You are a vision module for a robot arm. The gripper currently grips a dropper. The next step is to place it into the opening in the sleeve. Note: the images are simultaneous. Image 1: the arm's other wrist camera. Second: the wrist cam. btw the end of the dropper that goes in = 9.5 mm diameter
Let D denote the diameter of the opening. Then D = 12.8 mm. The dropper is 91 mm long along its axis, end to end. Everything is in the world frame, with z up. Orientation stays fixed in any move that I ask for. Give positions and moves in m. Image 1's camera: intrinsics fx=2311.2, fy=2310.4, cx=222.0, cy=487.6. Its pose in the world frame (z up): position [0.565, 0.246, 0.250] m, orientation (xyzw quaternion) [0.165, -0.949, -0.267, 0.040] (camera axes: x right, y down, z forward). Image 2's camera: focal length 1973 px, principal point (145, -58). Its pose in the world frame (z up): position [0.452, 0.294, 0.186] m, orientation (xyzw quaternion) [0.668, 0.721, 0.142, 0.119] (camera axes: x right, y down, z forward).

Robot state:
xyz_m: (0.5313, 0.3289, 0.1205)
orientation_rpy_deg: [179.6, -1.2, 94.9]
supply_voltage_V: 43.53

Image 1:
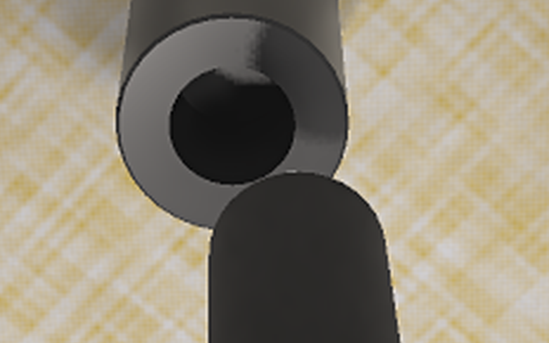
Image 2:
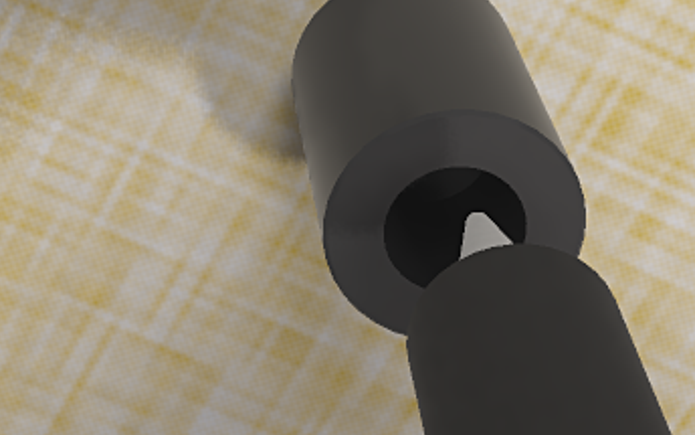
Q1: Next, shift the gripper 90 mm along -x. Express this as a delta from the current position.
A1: (-0.0900, 0.0000, 0.0000)
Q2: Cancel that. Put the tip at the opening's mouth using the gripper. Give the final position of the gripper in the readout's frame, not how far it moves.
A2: (0.5374, 0.3294, 0.1111)
